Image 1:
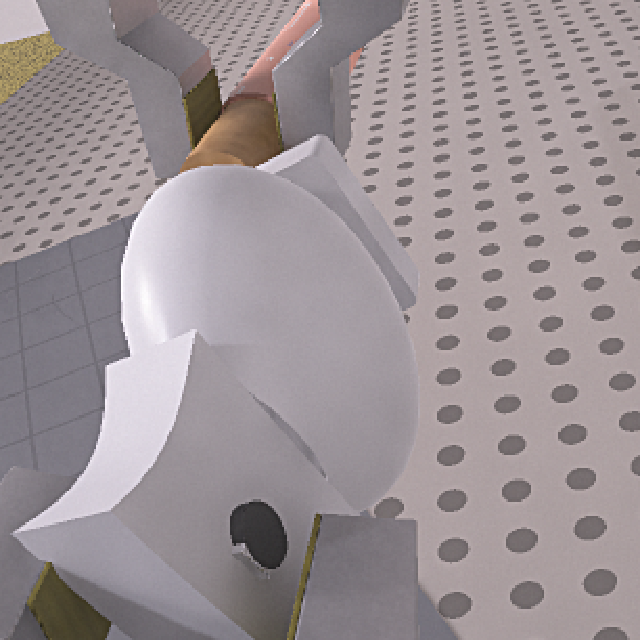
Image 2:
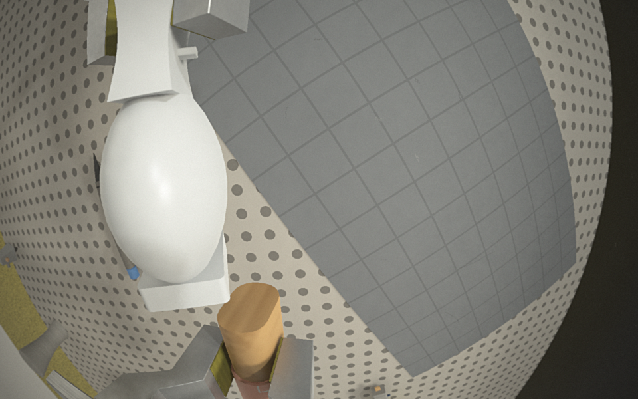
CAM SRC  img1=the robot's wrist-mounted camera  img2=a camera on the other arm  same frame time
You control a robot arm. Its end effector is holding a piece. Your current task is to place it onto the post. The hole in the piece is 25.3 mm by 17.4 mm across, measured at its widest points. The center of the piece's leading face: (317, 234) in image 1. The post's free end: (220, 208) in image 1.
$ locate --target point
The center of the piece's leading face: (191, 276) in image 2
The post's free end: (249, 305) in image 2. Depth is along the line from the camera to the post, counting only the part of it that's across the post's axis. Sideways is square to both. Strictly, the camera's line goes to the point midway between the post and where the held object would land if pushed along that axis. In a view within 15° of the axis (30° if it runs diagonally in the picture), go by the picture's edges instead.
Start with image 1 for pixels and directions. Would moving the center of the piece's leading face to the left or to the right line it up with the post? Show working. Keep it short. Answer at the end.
Leading end at (317, 234), post at (220, 208)
Gap along the axis ≈ 6.4 mm
Pushed straight on, it lands at (324, 216)
Its miss has a component of 96.4 px to the right
Scale that way ≈ 5.39 px/mm
Offset = 96.4 / 5.39 = 17.9 mm
Final answer: Left

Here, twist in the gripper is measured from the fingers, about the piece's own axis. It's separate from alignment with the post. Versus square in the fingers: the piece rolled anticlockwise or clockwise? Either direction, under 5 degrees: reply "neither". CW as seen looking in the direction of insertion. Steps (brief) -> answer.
Across its leading end, its midline runs from (265, 161) to (365, 301)
Square in the fingers, that would run from (311, 151) to (322, 308)
So it's rolled about 30° anticlockwise
Final answer: Anticlockwise

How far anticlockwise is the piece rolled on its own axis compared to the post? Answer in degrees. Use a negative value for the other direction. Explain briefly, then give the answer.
Across its leading end, its midline runs from (265, 161) to (365, 301)
Matched to the post, that would run from (311, 151) to (322, 308)
So it's rolled about 30° anticlockwise
Final answer: 30

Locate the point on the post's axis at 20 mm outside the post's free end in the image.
(185, 266)

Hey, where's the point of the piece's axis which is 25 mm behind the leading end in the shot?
(287, 319)

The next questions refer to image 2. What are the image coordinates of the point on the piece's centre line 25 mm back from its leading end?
(172, 202)

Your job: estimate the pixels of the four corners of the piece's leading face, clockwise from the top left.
(164, 256), (226, 247), (230, 302), (146, 313)

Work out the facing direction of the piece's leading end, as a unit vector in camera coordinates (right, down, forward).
[0.03, 0.95, 0.32]

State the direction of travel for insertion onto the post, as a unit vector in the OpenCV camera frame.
[0.00, 0.94, 0.33]

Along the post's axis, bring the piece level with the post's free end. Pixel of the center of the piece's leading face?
(195, 292)
